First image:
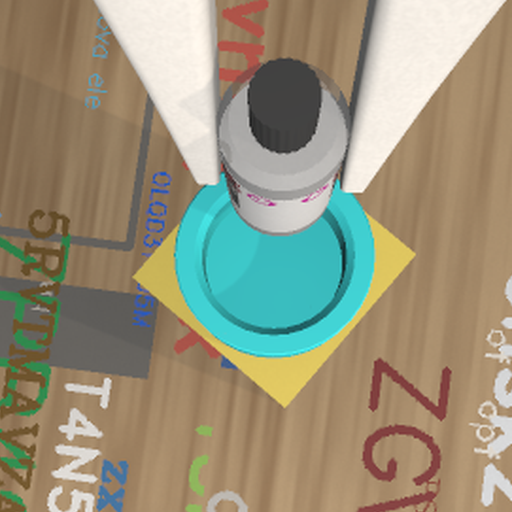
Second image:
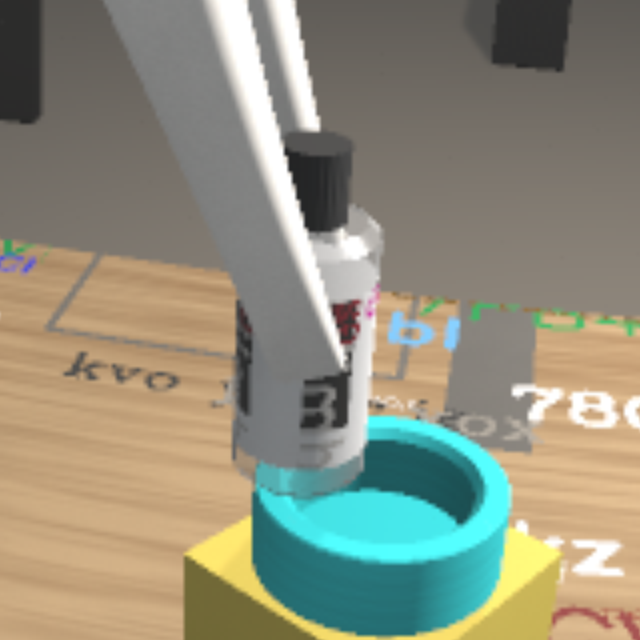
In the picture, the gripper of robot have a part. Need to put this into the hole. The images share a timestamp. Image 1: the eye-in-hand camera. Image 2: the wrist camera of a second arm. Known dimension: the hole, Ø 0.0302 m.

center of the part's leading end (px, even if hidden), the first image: [279, 187]
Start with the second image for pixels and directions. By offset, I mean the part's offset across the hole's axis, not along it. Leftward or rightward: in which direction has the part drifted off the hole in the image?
Leftward
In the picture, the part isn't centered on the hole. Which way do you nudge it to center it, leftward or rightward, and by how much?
Rightward, 13.8 mm
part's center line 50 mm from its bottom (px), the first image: [284, 109]
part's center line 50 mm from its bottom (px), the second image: [314, 184]
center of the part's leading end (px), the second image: [297, 467]
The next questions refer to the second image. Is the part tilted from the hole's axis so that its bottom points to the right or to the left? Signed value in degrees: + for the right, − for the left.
0
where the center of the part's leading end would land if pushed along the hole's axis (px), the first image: [279, 189]
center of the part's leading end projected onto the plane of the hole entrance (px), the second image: [297, 473]
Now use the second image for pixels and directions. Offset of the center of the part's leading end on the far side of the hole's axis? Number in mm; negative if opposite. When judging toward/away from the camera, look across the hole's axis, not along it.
0.7
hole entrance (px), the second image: [382, 482]
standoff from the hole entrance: 1.3 mm
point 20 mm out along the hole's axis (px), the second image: [391, 377]
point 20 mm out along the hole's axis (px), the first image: [275, 237]
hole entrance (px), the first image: [274, 255]
